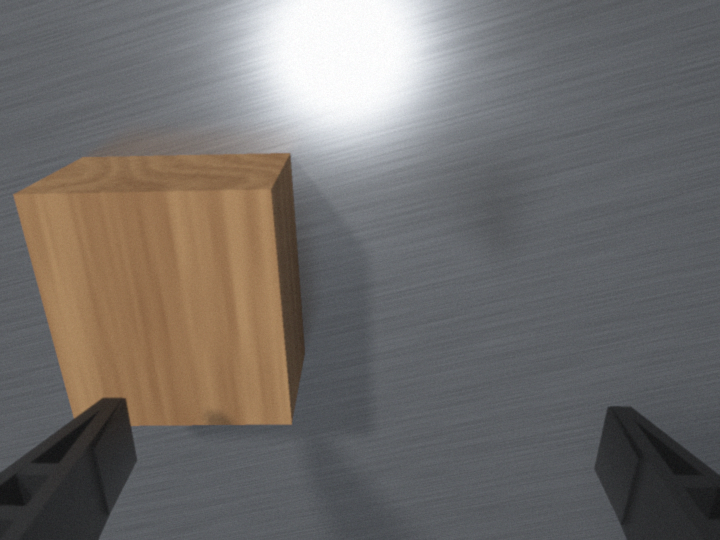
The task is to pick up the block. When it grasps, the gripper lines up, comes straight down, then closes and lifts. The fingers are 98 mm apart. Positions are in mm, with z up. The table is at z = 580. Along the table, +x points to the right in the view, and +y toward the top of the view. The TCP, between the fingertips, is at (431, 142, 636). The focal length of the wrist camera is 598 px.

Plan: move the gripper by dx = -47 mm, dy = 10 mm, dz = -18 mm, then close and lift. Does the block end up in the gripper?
No
